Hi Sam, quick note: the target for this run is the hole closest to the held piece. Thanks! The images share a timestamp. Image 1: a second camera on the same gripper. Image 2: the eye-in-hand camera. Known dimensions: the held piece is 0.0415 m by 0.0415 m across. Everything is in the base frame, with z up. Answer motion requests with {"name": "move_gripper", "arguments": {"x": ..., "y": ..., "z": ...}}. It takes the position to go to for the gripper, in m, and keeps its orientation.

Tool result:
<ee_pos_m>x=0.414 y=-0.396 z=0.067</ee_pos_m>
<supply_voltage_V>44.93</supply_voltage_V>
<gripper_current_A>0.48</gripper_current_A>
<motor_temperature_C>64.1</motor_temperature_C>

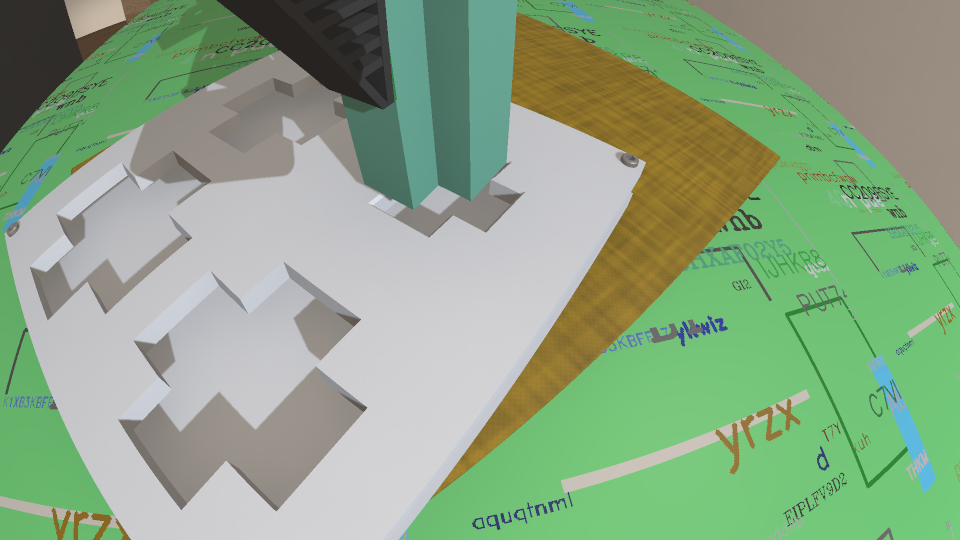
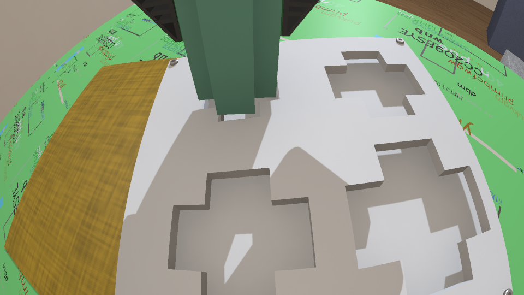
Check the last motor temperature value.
64.1 C
